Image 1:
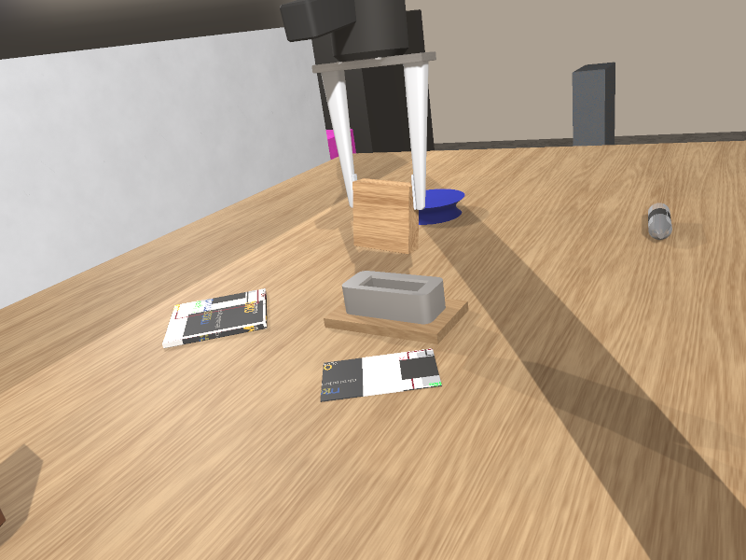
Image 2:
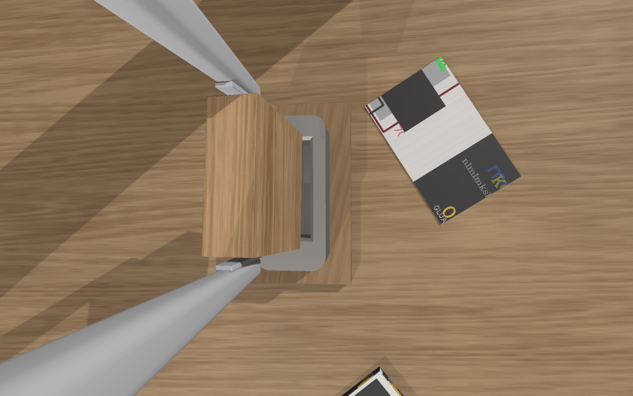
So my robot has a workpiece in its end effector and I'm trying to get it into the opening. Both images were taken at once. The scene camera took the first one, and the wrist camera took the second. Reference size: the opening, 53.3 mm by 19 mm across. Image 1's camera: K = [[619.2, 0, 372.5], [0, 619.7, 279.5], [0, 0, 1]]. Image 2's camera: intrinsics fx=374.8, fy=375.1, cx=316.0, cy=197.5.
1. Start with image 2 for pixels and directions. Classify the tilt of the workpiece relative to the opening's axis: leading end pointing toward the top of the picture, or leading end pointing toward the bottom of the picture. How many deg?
5° down

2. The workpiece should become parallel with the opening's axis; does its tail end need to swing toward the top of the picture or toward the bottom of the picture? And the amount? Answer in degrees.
5° down

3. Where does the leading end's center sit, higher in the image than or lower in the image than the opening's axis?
lower
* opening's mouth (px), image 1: (393, 283)
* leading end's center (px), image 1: (385, 247)
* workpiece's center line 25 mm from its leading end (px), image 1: (385, 217)
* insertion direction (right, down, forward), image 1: [0.13, 0.92, 0.37]
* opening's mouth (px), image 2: (292, 189)
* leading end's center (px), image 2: (283, 191)
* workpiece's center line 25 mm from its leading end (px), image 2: (262, 184)
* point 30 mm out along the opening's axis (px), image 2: (280, 187)
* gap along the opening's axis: 33 mm
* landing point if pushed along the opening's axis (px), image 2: (295, 192)
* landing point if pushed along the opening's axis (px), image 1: (390, 283)
